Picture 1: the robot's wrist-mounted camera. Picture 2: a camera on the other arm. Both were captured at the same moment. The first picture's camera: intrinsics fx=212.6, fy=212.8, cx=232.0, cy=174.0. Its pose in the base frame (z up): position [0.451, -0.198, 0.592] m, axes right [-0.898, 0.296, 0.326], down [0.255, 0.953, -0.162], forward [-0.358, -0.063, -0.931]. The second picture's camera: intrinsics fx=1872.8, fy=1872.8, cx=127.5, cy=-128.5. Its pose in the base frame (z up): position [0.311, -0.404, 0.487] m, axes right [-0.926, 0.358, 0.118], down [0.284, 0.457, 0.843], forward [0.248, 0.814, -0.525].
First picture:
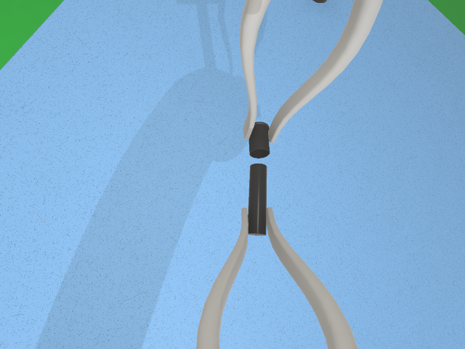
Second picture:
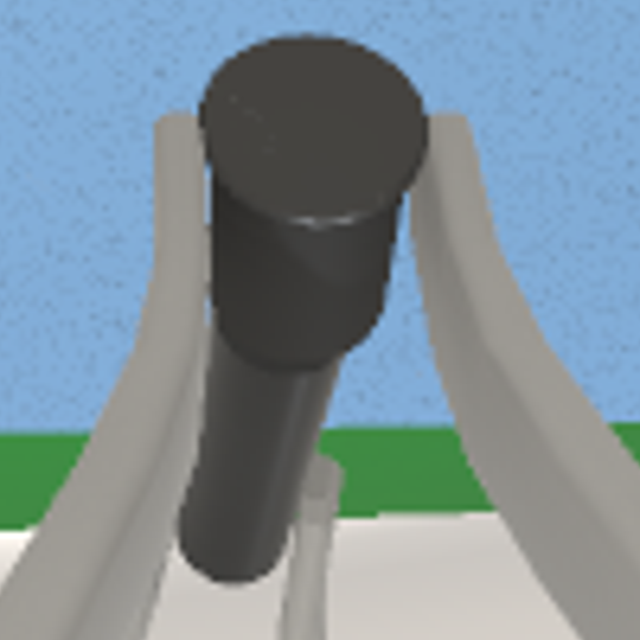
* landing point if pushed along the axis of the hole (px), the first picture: (257, 155)
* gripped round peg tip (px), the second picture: (283, 310)
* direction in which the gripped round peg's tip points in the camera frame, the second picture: [0.06, -0.66, -0.75]
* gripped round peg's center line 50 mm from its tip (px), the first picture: (256, 222)

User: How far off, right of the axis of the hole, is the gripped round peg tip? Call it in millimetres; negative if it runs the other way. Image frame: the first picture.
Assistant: -2

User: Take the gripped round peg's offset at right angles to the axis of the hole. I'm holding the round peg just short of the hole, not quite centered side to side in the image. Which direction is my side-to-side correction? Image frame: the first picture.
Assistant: Rightward.

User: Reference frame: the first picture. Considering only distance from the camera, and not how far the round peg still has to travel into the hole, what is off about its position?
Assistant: It is too far from the camera

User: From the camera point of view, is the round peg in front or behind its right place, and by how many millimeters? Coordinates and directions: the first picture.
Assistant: Behind, 4 mm
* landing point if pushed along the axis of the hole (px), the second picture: (289, 252)
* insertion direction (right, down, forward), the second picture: [-0.01, -0.71, -0.71]

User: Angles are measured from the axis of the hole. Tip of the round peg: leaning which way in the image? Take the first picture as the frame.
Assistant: Right
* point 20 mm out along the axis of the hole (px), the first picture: (261, 174)
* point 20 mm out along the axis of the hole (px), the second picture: (287, 384)
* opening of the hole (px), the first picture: (259, 153)
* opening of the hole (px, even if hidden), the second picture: (297, 285)
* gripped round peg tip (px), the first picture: (258, 166)
